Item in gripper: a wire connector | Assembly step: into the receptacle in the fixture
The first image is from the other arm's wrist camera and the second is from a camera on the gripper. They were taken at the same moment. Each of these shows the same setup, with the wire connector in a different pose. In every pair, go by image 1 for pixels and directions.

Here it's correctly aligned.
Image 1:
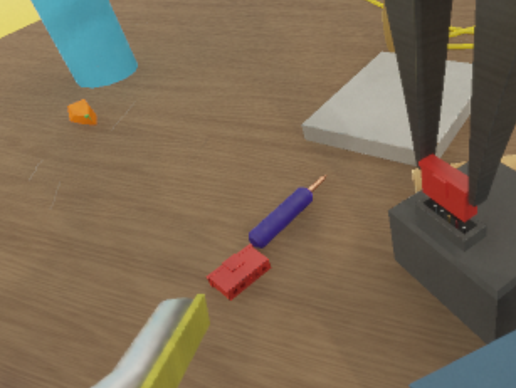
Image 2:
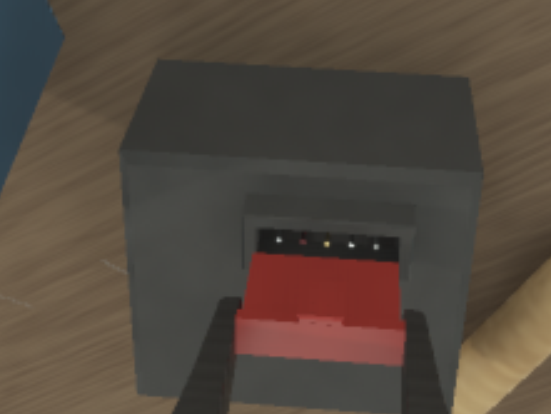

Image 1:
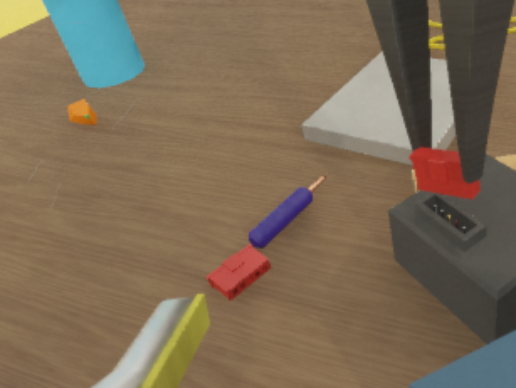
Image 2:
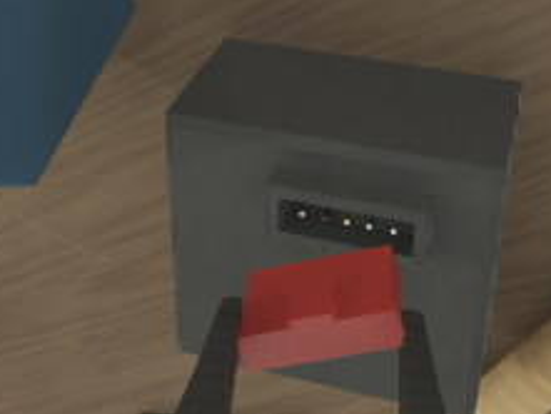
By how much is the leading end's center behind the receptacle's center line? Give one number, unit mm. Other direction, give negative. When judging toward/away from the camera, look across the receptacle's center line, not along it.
0

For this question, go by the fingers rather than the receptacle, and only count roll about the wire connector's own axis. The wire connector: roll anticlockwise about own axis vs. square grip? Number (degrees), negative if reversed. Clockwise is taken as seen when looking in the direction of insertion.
18

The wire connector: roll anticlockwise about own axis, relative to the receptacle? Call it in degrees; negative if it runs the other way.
18

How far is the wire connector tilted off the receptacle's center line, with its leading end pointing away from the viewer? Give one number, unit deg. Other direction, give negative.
-10
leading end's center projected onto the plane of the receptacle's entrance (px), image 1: [449, 213]

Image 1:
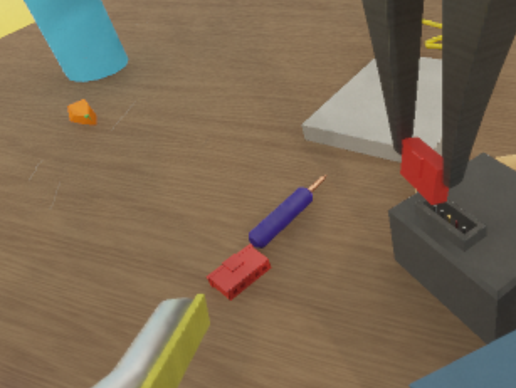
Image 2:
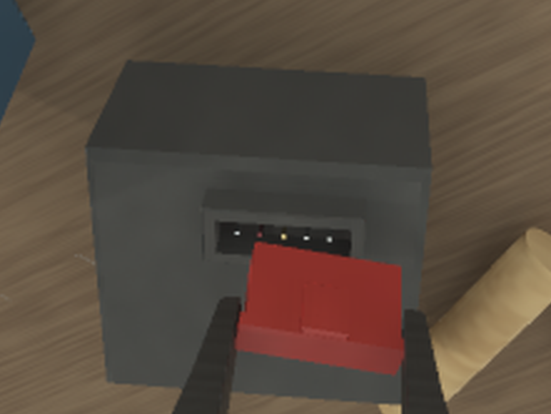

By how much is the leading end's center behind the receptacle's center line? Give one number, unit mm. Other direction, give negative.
2

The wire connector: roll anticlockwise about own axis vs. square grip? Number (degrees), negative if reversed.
-10

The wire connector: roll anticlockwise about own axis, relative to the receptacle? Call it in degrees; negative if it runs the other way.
-10

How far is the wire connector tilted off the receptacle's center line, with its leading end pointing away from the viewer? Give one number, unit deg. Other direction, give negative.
-9
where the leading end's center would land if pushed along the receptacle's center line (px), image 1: [424, 211]

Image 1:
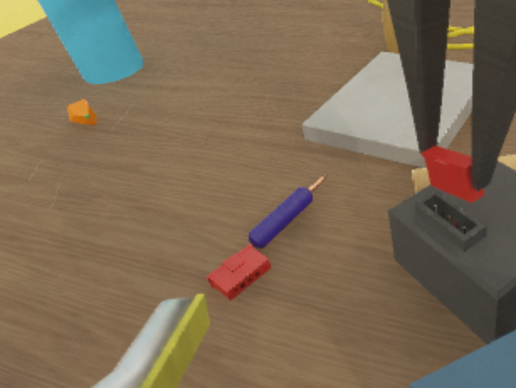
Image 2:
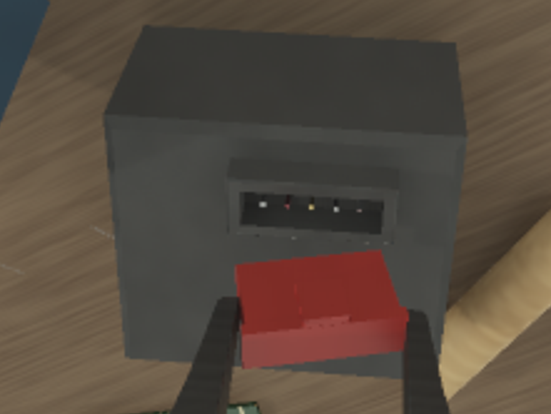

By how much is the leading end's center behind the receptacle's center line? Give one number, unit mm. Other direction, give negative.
3

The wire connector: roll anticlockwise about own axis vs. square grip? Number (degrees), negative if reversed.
0

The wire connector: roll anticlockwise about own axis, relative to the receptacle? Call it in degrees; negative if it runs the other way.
0

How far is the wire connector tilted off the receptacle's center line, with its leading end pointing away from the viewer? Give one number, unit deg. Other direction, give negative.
-11
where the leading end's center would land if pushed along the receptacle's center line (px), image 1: [456, 207]
